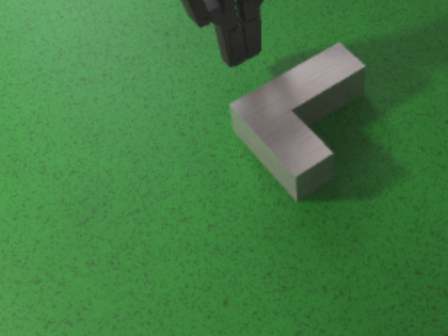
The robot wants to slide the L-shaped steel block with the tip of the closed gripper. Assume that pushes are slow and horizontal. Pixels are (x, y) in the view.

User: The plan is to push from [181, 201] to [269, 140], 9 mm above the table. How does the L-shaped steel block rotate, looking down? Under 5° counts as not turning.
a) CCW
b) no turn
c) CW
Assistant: b
